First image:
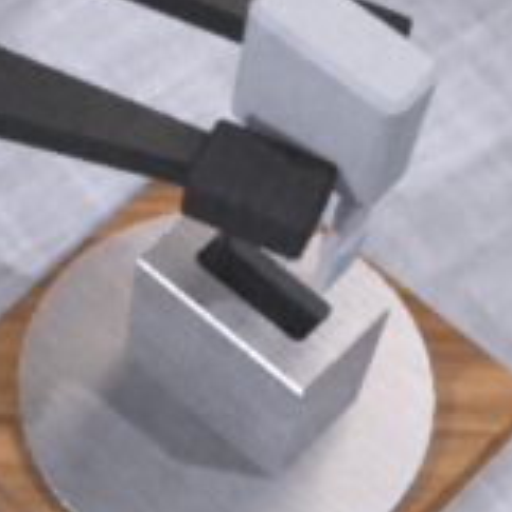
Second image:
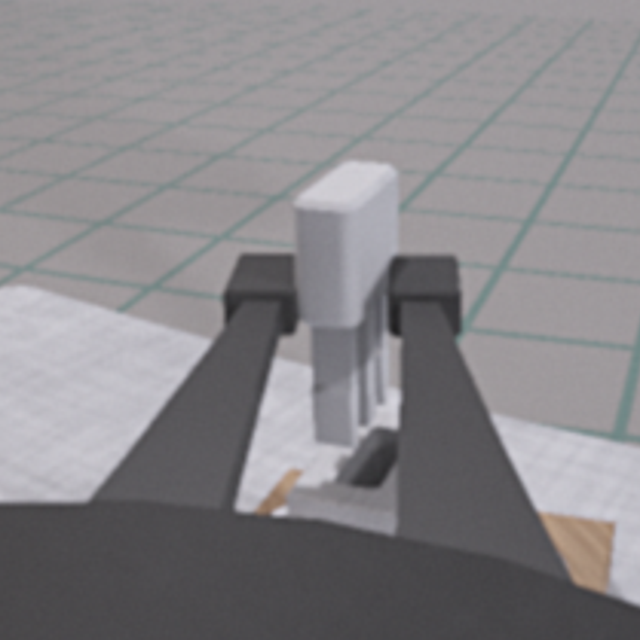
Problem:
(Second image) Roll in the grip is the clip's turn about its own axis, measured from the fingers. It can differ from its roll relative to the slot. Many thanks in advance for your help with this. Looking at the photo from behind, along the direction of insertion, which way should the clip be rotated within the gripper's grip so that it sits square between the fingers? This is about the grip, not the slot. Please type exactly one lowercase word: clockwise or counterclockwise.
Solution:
counterclockwise

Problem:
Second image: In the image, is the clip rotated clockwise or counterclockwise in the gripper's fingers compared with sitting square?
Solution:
clockwise

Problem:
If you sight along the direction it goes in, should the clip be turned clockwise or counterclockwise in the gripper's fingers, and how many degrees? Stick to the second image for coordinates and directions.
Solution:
Counterclockwise, 16 degrees

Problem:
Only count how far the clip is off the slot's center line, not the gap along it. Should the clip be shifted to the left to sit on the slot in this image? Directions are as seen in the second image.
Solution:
No

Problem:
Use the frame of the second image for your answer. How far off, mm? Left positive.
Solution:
4 mm

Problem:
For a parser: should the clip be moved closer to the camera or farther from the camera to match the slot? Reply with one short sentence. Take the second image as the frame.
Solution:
It should be moved closer to the camera.

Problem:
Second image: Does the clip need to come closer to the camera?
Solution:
Yes.

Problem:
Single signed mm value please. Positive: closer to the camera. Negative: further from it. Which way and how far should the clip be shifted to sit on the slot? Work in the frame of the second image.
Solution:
2
